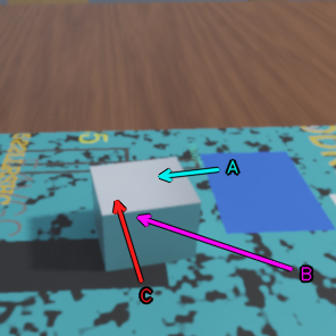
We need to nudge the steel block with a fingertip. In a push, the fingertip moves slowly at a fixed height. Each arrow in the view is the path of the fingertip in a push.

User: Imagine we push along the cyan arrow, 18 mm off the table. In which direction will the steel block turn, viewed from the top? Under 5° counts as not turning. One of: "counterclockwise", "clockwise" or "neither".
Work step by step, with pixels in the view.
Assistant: The push goes from (217, 169) to (160, 176).
In the view, it goes mostly left.
The center of mass is at (142, 211). Projected to the push's height, it's at (142, 201).
The push's line passes above the center of mass.
Pushing left, above the center of mass, turns it counterclockwise.
Answer: counterclockwise
